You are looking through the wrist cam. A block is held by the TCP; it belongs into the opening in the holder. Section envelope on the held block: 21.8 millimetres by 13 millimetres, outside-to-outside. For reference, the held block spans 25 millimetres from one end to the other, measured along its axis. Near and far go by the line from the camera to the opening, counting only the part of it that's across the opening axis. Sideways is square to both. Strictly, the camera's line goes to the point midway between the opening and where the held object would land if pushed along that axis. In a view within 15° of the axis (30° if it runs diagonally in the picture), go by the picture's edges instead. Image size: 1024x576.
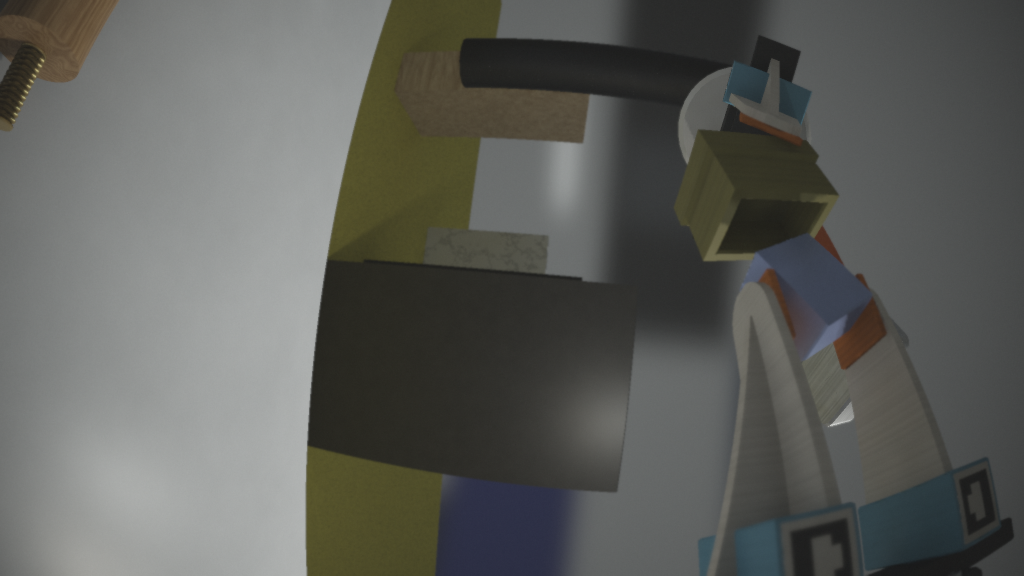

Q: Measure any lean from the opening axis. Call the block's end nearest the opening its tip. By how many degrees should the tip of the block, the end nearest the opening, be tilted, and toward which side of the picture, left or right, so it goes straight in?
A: 19° to the right
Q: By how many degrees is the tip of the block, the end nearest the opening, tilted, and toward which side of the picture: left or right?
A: 19° to the left
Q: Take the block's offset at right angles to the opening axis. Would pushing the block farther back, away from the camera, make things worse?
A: Yes
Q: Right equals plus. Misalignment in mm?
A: -3.8 mm
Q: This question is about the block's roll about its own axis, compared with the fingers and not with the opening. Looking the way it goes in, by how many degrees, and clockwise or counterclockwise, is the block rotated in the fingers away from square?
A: It's rotated 2° counterclockwise away from square.
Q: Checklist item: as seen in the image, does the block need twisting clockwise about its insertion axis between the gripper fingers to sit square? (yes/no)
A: Yes
